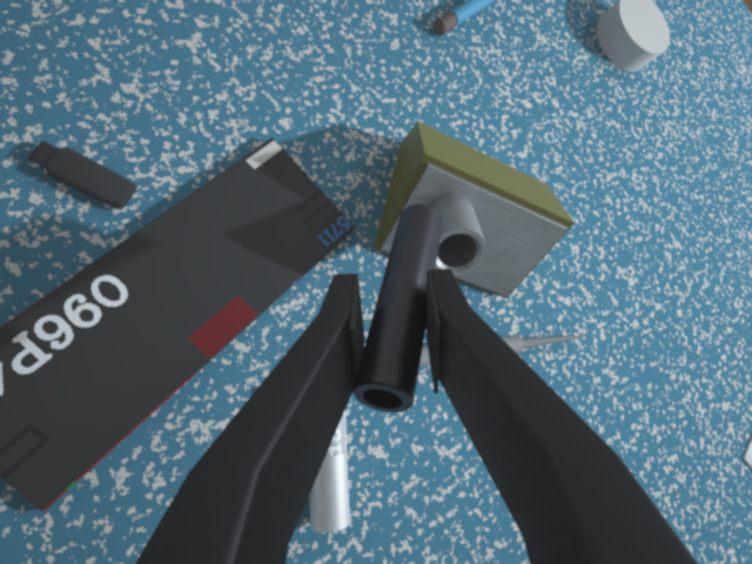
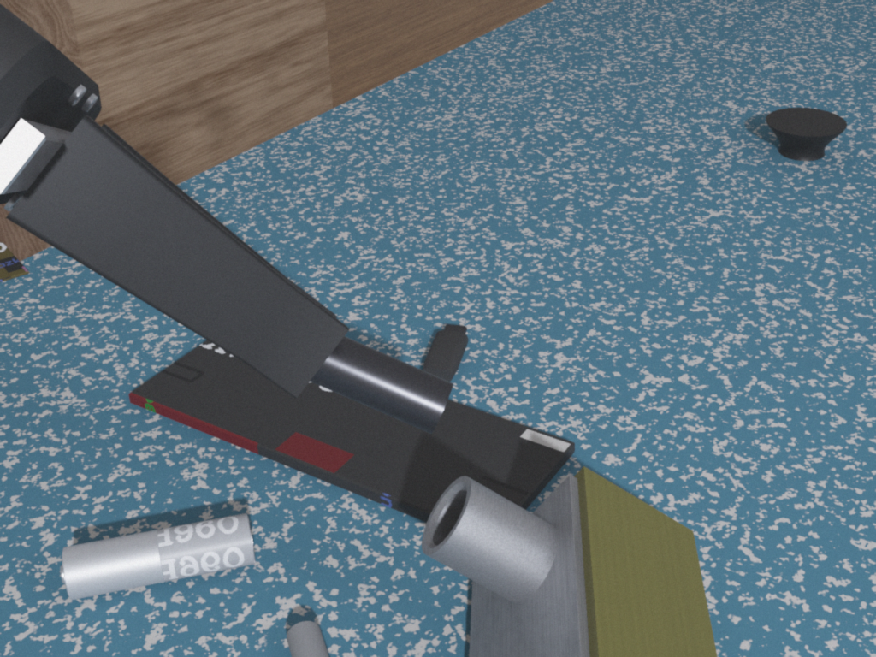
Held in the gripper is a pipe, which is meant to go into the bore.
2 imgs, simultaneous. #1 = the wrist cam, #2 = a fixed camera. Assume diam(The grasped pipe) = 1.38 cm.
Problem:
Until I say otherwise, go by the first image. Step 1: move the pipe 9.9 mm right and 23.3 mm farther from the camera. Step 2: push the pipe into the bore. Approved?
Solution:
Not yet. Tilt the pipe's tail end 13.9° right and 5.1° closer to the camera, pivoting on its tip. Then make that move, and push it straight in.
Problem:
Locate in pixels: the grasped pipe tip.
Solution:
[420, 221]
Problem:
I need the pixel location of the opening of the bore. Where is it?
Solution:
[457, 253]
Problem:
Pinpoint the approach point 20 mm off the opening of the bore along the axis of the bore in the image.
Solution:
[466, 288]
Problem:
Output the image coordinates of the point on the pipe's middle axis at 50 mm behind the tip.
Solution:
[391, 355]
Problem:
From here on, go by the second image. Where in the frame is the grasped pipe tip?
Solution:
[442, 408]
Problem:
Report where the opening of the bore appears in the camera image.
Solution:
[446, 515]
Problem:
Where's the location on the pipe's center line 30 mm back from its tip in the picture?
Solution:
[332, 360]
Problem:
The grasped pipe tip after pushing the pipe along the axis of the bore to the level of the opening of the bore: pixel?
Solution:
[475, 428]
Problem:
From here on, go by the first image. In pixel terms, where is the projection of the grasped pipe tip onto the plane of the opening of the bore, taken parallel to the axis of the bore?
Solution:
[418, 205]
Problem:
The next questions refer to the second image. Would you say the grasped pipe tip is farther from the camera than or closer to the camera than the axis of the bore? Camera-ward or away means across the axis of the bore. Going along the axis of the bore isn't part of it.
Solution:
farther
